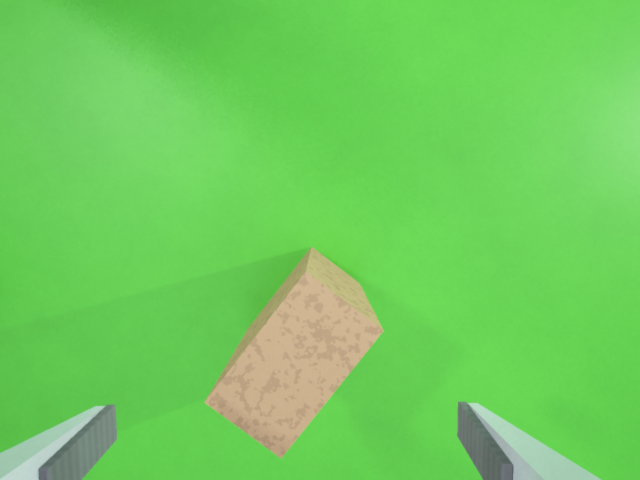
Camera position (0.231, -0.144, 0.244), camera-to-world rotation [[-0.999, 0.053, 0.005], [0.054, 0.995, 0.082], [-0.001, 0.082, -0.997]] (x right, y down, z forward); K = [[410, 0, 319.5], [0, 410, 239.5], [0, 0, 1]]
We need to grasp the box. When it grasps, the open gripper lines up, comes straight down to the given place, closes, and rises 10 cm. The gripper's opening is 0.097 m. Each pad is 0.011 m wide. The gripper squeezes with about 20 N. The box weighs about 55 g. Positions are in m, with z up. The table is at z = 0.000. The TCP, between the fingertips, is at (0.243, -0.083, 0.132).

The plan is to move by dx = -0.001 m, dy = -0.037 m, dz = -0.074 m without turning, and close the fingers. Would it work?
No.

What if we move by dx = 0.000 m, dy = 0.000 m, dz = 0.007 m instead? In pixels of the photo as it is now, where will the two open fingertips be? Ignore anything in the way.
(103, 435) and (466, 433)

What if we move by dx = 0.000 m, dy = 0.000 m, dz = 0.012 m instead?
(94, 445) and (472, 442)

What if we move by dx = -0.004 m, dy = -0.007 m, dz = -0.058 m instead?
(191, 332) and (420, 331)

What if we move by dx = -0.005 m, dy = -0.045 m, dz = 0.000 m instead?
(121, 265) and (471, 262)

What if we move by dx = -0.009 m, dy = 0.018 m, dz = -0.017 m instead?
(175, 444) and (469, 441)

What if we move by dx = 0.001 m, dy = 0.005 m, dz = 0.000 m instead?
(115, 437) and (454, 435)

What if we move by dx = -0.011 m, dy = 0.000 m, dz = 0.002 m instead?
(152, 422) and (497, 420)
